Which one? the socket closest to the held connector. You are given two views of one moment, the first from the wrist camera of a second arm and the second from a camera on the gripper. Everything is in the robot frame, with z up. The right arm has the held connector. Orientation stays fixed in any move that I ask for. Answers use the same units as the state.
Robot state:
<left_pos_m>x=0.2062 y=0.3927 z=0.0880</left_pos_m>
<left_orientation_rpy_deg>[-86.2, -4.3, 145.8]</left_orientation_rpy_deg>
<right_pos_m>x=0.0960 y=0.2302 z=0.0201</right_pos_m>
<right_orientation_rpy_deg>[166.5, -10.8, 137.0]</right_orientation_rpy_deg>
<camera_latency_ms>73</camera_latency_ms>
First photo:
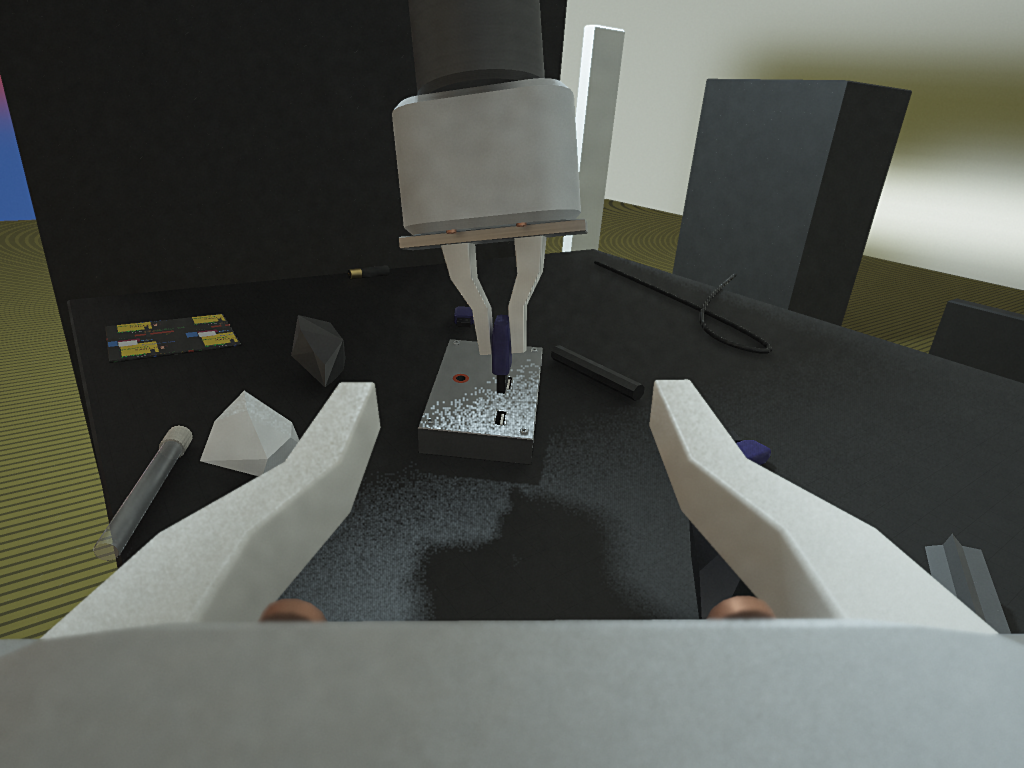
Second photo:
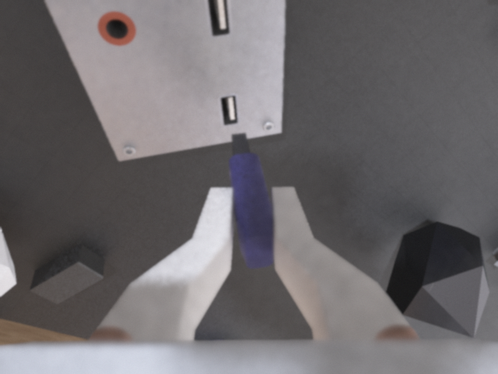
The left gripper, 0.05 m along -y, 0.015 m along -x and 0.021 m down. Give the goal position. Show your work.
Now at x=0.2062 y=0.3927 z=0.0880
Move by x=-0.0150 y=-0.0500 z=-0.0210
x: 0.2062 - 0.0150 = 0.1912
y: 0.3927 - 0.0500 = 0.3427
z: 0.0880 - 0.0210 = 0.0670
Answer: x=0.1912 y=0.3427 z=0.0670
